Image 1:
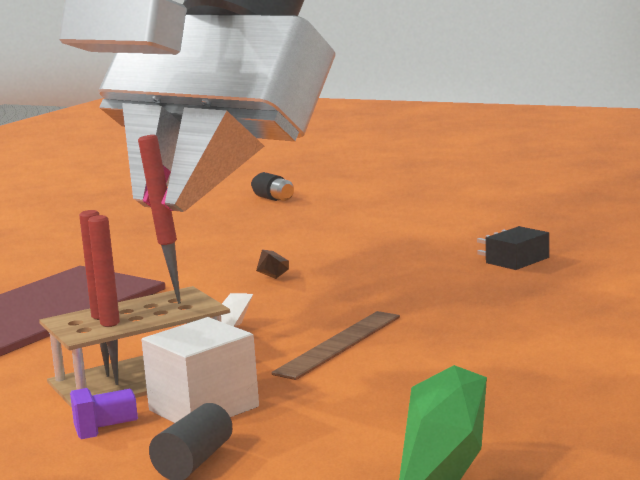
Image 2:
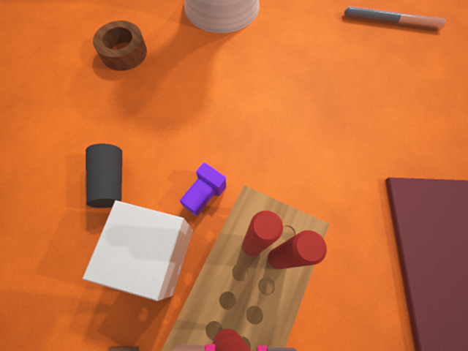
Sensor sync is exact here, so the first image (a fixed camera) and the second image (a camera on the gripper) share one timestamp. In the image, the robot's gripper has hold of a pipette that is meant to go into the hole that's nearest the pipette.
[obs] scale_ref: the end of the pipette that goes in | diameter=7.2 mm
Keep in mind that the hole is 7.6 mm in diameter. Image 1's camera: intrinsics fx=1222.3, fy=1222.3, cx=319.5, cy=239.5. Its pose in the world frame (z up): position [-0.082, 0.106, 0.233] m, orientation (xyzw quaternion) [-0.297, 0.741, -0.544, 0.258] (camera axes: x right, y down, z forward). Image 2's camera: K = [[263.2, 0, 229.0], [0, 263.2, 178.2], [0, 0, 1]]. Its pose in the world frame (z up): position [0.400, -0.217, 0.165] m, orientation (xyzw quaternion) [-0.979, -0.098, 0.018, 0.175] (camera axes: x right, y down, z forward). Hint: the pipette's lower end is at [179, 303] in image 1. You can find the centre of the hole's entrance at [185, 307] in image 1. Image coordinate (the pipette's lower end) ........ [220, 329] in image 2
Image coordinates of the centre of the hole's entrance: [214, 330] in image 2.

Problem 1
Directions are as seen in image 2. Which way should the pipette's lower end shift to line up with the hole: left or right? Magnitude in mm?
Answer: 2.8 mm left

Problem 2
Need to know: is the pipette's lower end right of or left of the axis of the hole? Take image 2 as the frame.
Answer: right

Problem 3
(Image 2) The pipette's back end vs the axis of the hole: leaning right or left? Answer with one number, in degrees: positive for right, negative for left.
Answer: 6

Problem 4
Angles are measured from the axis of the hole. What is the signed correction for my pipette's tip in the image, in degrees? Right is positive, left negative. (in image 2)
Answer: 6°

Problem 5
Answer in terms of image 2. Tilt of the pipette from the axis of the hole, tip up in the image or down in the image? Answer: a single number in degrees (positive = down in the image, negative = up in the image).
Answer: 1

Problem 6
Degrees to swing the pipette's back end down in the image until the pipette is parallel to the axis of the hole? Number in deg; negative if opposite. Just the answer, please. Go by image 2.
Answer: 1

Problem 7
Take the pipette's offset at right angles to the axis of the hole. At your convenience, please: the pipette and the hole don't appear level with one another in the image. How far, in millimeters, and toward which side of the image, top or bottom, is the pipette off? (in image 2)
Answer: Toward the top, 0.9 mm

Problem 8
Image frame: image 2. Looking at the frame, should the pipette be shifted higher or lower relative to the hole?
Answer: Lower
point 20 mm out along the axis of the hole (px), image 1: [181, 269]
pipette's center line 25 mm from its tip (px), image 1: [170, 256]
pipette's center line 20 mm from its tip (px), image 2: [224, 338]
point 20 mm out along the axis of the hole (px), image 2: [211, 341]
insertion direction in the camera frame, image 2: [0.00, 0.35, 0.94]
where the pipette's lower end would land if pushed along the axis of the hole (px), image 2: [220, 328]
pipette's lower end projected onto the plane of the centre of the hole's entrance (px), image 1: [179, 307]
